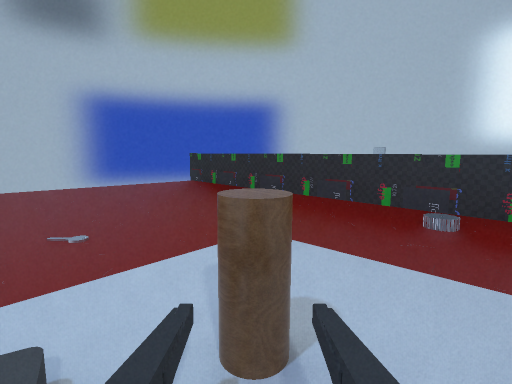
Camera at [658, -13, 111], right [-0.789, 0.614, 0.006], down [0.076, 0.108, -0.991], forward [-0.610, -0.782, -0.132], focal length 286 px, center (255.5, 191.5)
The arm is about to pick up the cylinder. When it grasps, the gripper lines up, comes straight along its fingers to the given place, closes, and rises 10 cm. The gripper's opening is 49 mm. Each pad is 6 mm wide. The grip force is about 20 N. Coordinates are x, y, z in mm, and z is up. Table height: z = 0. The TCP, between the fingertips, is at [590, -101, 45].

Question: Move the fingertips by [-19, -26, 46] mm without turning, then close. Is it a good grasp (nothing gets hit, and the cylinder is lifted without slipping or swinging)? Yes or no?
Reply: Yes

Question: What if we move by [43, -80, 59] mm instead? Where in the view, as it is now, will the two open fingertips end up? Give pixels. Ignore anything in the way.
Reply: [45, 164] and [140, 165]

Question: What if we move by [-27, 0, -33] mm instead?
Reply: [246, 359] and [346, 359]
